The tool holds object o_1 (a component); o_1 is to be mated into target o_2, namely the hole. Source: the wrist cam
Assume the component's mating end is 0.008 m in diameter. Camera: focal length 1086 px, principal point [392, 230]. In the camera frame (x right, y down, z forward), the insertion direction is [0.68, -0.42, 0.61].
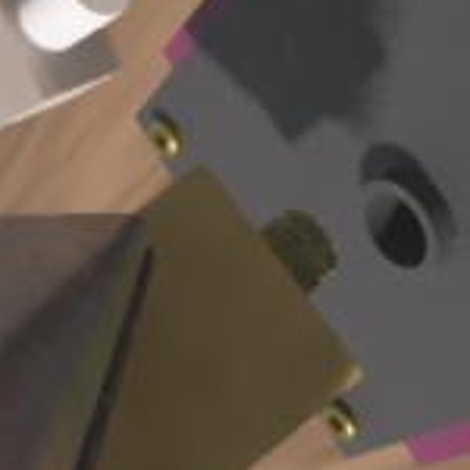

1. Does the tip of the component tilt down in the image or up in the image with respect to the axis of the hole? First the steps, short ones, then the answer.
Tip at [308, 242]
20 mm back along its center line: [157, 362]
If it were straight, that would be at [142, 341]
The difference has a component of 26.0 px down in the image
At about 11.51 px/mm, that's 26.0 / 11.51 = 2.3 mm
Its back end leans asin(2.3 / 20) = 7° that way, so its tip points up in the image
Answer: up
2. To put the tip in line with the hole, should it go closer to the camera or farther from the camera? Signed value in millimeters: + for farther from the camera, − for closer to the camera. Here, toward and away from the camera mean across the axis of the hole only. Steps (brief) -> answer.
Tip at [308, 242], hole at [395, 230]
Gap along the axis ≈ 9.6 mm
Pushed straight in, it lands at [375, 202]
Its miss has a component of 2.5 px farther from the camera
Scale that way ≈ 5.87 px/mm
Offset = 2.5 / 5.87 = 0.4 mm
Answer: -0.4
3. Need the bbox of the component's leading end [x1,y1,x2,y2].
[278, 208, 338, 275]
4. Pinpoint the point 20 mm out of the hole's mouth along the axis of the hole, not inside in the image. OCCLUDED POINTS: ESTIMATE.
[248, 322]
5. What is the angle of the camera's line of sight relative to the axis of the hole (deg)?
53°
